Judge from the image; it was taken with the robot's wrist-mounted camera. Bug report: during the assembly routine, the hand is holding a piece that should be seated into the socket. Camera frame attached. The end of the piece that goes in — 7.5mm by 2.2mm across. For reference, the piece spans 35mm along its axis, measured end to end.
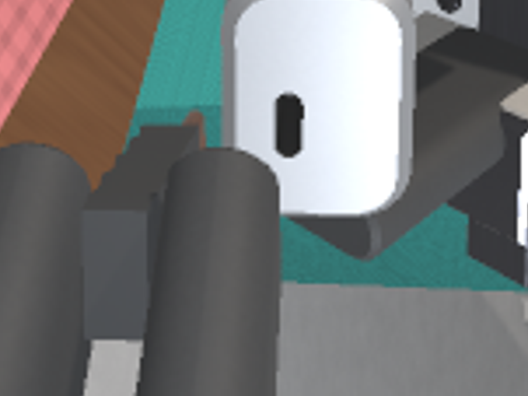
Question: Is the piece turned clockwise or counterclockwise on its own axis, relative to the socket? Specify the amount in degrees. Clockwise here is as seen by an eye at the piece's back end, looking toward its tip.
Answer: Counterclockwise, 2.4°
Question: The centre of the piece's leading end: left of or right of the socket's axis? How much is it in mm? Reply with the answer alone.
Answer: Left, 10.6 mm
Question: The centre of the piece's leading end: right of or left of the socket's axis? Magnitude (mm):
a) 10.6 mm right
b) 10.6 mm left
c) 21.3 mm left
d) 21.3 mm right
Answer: b
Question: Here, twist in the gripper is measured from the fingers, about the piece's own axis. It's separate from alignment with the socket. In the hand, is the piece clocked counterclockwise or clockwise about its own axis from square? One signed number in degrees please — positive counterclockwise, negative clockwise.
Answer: +1.7
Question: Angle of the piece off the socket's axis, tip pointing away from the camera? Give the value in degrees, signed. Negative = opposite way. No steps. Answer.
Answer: +13.7
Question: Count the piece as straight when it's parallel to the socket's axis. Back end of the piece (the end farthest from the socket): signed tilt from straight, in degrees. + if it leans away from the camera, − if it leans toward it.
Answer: -13.7°
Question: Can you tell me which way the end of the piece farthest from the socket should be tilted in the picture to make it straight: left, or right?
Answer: Right
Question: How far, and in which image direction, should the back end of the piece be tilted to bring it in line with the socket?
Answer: 6.8° to the right
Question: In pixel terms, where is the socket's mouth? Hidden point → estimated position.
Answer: (288, 125)
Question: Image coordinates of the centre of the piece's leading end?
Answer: (196, 141)
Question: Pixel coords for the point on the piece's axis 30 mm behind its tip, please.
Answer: (129, 252)
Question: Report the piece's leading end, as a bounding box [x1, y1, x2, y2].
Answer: [187, 109, 206, 172]
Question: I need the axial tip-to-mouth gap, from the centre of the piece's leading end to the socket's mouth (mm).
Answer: 4.8 mm
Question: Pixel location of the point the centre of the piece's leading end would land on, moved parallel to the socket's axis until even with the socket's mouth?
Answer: (201, 117)
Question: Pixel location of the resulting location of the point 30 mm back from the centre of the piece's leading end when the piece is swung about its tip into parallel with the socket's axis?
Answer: (157, 330)
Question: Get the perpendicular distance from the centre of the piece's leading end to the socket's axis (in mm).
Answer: 10.6 mm
